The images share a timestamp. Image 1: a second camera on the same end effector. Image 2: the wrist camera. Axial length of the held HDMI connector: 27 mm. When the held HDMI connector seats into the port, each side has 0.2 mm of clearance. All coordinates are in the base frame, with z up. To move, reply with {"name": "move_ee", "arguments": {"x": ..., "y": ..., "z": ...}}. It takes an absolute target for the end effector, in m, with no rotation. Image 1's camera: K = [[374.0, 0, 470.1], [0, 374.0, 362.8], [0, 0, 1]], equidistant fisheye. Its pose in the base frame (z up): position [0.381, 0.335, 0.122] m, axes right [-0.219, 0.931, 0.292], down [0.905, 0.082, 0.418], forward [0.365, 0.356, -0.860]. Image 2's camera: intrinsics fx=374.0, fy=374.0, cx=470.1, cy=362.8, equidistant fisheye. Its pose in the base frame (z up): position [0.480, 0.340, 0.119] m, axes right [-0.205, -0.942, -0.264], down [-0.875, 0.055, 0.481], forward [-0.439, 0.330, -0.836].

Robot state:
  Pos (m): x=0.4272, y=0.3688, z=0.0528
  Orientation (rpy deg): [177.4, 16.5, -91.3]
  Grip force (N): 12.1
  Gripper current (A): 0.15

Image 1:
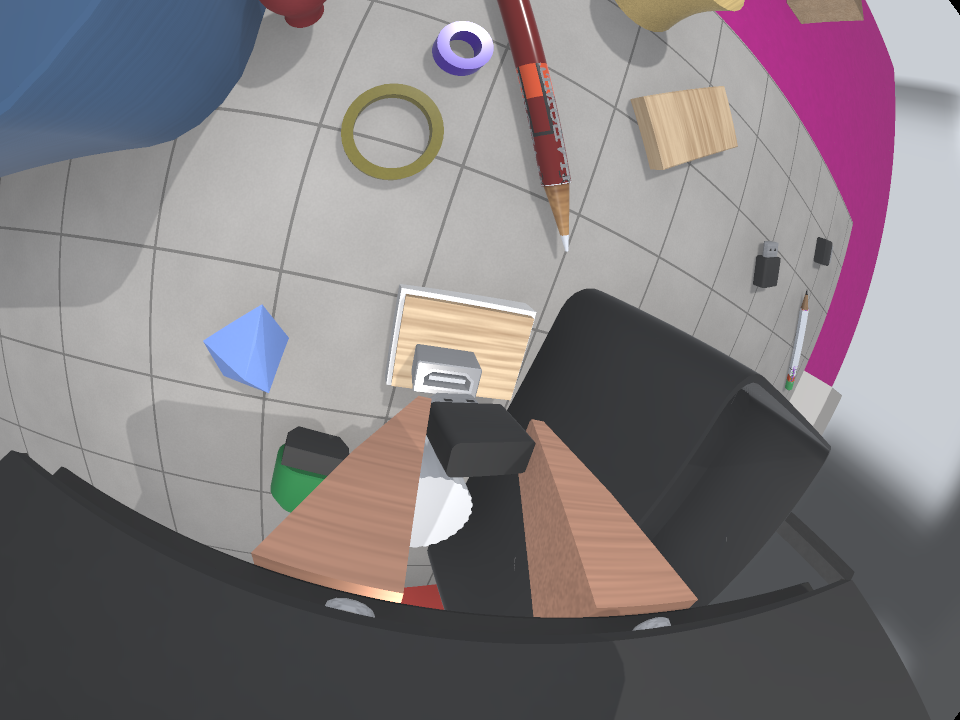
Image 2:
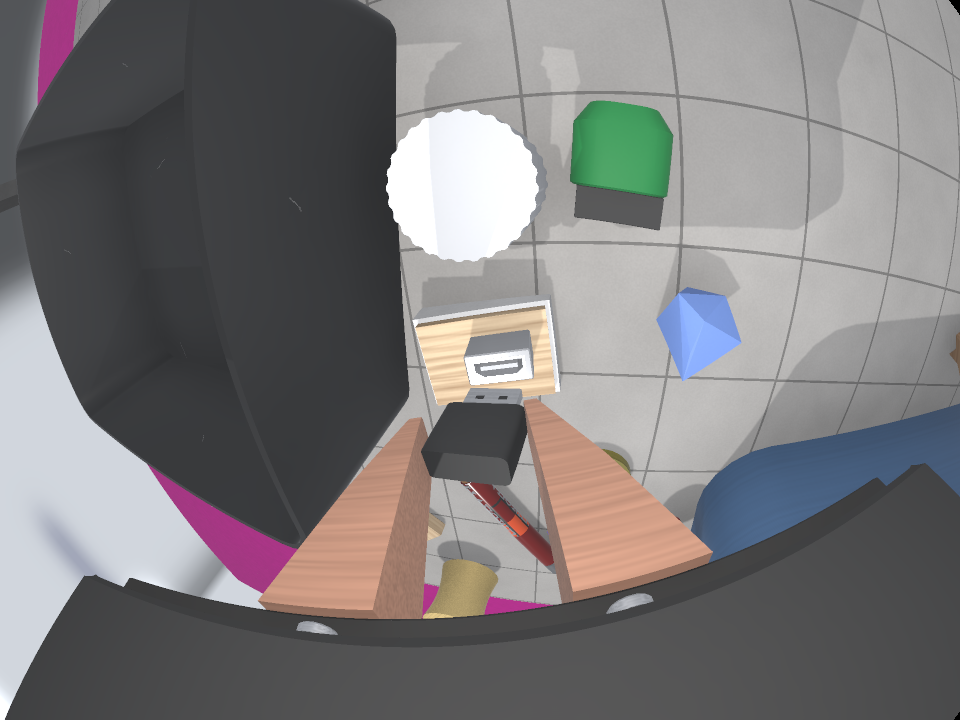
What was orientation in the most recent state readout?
[177.4, 16.5, -91.3]
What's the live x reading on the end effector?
0.4272
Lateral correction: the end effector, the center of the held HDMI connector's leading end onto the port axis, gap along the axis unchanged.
{"name": "move_ee", "arguments": {"x": 0.4279, "y": 0.3692, "z": 0.0529}}
